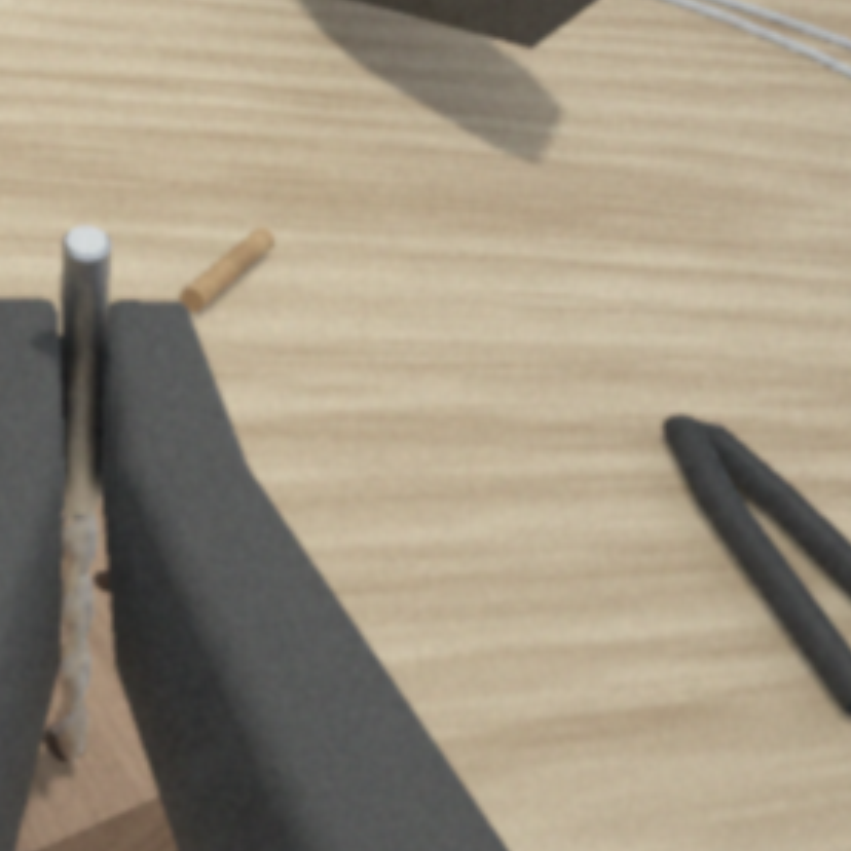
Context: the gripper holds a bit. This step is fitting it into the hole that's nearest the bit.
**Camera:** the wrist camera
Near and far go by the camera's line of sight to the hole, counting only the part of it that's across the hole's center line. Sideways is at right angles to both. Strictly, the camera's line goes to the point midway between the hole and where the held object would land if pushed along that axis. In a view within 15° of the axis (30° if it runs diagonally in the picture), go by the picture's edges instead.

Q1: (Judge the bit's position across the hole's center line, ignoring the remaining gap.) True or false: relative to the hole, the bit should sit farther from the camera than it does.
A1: True
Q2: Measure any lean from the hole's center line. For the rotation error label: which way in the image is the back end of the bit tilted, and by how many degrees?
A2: Left, 11°
